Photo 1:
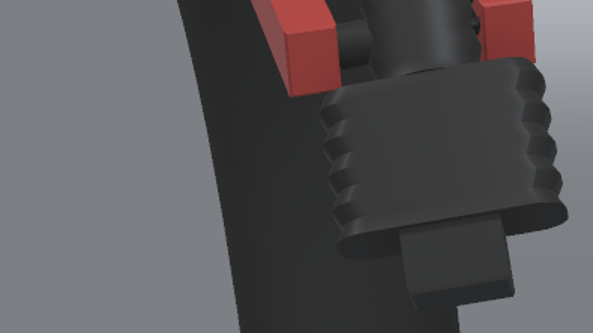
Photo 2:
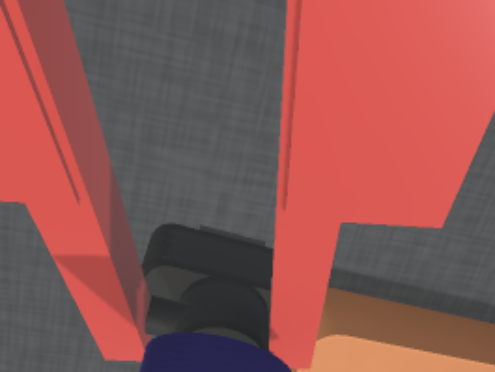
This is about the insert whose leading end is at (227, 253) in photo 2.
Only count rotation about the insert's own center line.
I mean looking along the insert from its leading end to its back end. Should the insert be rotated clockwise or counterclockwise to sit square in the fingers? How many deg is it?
Clockwise, 12 degrees
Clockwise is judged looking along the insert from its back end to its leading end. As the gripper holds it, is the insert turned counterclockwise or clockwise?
Clockwise
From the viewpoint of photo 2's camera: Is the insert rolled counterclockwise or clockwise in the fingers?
Clockwise
